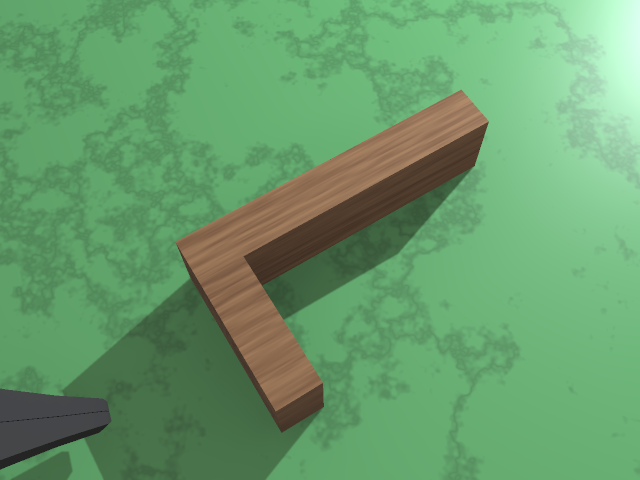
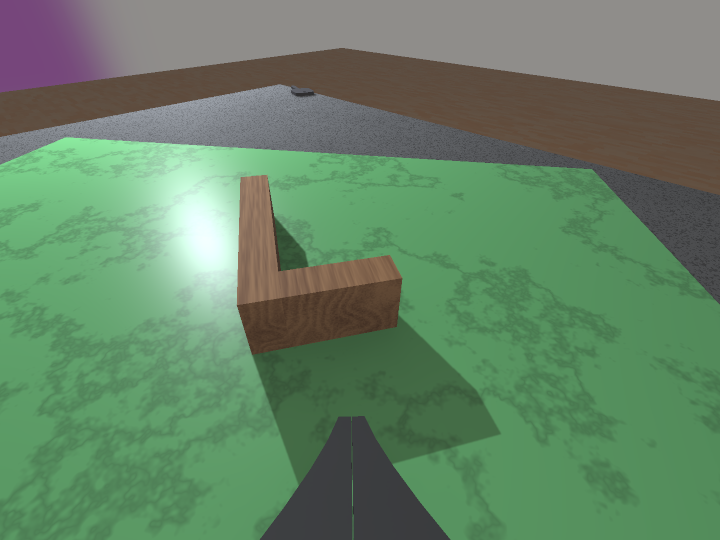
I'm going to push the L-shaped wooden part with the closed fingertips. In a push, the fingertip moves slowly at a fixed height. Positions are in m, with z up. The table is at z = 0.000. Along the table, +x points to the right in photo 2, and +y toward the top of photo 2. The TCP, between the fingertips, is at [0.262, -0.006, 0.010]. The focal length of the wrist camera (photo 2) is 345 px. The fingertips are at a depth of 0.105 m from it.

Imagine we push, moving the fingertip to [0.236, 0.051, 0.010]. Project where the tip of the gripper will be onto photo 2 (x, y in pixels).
[295, 295]

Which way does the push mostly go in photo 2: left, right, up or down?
up

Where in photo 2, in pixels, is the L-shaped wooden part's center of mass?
[281, 261]

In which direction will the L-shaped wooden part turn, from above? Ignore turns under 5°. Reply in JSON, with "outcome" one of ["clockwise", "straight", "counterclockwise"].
{"outcome": "straight"}

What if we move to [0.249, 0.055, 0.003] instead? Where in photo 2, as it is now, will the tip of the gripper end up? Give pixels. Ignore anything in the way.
[325, 300]

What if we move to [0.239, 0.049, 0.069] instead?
[284, 164]
